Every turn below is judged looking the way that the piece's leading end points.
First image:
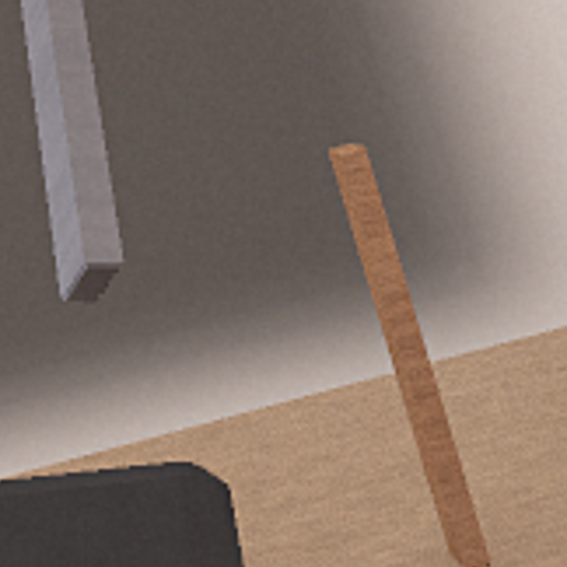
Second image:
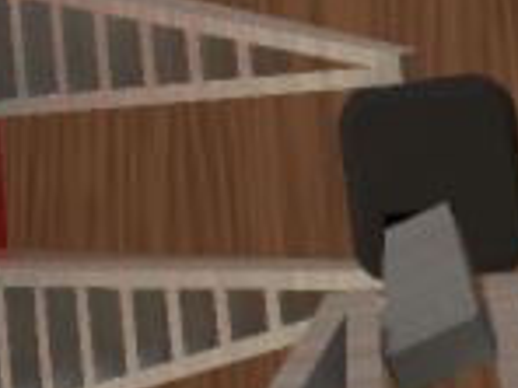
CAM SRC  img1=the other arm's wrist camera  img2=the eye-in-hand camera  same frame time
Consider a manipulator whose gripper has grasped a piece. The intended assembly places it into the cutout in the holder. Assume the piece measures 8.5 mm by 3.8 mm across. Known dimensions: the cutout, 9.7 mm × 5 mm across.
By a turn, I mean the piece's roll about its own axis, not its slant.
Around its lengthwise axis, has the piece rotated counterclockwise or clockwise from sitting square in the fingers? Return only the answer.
Counterclockwise
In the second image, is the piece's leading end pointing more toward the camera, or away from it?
Away
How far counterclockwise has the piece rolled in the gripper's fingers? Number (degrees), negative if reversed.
18
